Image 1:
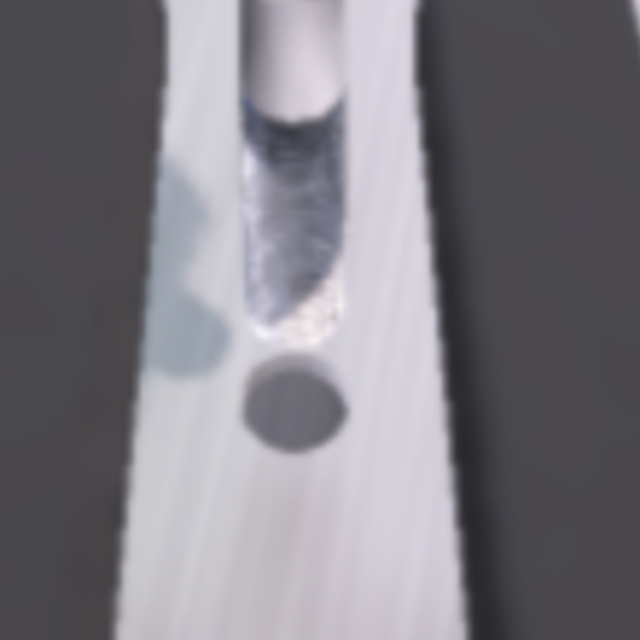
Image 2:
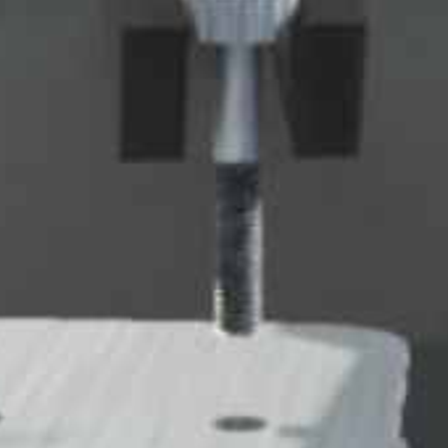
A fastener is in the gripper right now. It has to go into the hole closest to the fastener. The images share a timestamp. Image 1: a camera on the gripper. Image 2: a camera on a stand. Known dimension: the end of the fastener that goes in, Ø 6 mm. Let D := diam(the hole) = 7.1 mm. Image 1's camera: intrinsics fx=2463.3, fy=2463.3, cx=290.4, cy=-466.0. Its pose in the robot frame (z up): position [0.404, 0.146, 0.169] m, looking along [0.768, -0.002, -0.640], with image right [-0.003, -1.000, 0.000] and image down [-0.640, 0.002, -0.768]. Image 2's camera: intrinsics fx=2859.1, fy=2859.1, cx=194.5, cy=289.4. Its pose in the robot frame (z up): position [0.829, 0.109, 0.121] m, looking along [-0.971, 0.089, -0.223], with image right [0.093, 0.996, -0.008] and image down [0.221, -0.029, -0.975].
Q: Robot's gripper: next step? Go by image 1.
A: It's lined up and straight, so guide it straight in.
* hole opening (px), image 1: (294, 401)
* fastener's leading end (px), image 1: (294, 305)
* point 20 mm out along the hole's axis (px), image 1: (294, 216)
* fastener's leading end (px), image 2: (238, 332)
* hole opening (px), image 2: (239, 423)
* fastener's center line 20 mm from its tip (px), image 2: (238, 173)
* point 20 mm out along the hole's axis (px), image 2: (238, 266)
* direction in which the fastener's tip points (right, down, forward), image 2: [0.00, 0.97, 0.23]
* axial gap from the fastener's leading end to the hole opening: 11.5 mm
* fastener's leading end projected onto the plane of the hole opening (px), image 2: (238, 422)
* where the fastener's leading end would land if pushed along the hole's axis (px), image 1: (294, 408)
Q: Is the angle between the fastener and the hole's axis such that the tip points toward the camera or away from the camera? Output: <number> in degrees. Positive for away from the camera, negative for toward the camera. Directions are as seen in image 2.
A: 0.3
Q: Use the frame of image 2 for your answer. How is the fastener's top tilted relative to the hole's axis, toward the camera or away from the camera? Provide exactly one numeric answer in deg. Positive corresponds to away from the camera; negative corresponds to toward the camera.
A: -0.3
